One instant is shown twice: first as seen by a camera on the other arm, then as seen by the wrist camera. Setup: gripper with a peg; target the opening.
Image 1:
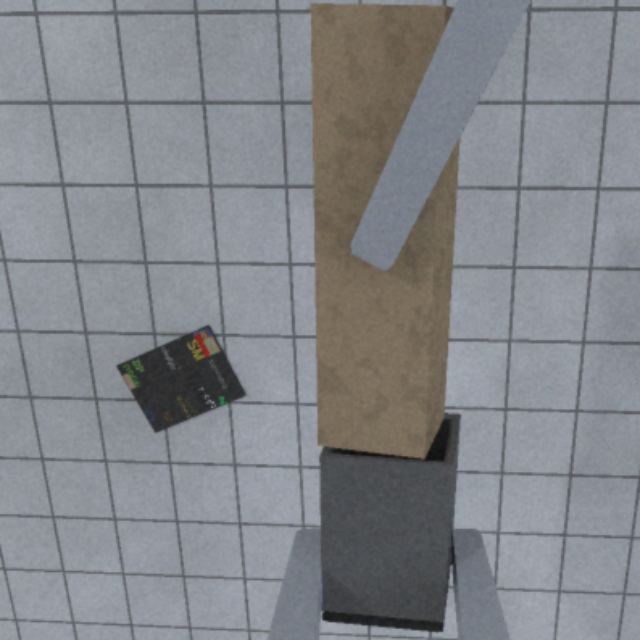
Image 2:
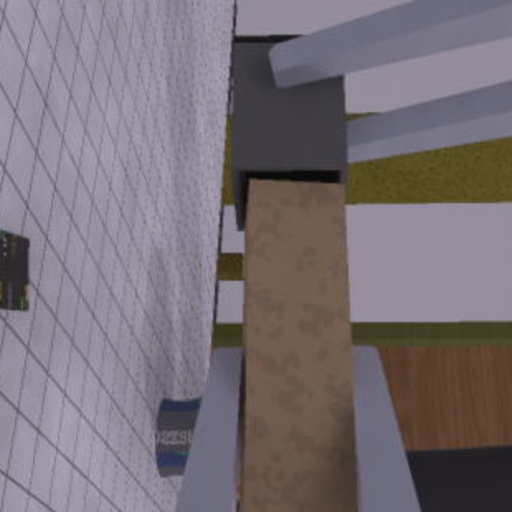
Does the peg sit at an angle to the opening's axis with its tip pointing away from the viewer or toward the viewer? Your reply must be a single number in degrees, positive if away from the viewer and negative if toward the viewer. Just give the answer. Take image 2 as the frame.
0.0
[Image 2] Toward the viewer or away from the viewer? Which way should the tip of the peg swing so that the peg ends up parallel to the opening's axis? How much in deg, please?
0.0 deg
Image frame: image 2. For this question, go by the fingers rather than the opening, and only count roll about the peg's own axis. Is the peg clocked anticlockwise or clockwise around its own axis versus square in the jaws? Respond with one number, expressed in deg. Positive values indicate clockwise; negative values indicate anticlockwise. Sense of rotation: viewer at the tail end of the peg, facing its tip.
6.1
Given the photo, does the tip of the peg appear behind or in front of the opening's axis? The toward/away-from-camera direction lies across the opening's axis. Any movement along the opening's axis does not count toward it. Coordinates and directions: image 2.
Behind
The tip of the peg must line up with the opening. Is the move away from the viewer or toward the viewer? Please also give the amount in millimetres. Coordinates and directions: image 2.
Toward, 2 mm
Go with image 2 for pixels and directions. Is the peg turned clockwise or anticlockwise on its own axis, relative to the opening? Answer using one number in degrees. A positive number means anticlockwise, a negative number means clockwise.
-6.1
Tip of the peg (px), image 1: (383, 430)
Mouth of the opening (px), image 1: (394, 433)
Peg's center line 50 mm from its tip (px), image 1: (389, 153)
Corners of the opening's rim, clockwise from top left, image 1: (350, 409), (451, 416), (444, 460), (331, 452)
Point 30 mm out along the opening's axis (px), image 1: (398, 278)
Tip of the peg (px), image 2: (292, 208)
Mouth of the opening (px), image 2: (289, 200)
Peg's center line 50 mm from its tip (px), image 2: (294, 423)
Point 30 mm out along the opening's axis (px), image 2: (290, 323)
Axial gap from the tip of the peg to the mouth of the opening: 1 mm
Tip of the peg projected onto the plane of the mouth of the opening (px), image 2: (292, 205)
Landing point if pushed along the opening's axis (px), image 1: (383, 434)
